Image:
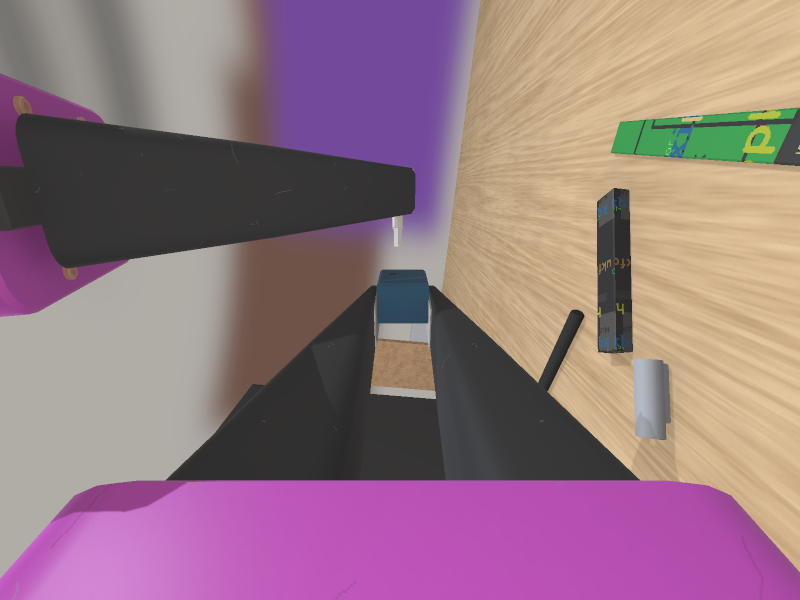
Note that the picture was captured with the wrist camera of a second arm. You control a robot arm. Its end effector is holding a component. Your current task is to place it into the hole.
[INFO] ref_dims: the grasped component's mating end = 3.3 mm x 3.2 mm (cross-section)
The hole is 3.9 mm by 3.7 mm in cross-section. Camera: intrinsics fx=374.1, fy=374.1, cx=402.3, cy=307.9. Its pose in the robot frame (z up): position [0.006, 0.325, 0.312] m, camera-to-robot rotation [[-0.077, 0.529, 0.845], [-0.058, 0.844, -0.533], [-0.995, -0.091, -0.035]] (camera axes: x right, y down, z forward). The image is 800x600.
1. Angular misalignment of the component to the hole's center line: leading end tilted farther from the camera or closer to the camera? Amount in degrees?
Hard to tell from this view: probably between 37.0 degrees closer and 7.0 degrees closer. I'd look again from closer, or from another side.

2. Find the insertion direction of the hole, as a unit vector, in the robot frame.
[0.77, 0.63, -0.10]
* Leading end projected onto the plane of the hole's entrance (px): (398, 273)

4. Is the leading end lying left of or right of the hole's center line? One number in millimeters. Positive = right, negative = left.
2

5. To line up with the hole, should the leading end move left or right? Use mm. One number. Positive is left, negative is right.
2

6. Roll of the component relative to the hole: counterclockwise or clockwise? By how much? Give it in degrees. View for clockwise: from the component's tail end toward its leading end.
Unclear from this view: probably between 14.0 degrees clockwise and 43.0 degrees counterclockwise. I'd look again from closer, or from another side.
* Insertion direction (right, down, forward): [0.00, 0.95, 0.32]
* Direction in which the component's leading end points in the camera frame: [0.02, 1.00, 0.07]
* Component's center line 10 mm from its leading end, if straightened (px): (398, 221)

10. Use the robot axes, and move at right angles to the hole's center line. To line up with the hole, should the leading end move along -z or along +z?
+z

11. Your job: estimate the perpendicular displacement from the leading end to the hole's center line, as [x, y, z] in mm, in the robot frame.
[-0.2, 0.6, 2.0]
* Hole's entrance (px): (393, 273)
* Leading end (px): (398, 246)
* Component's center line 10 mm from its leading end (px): (397, 221)
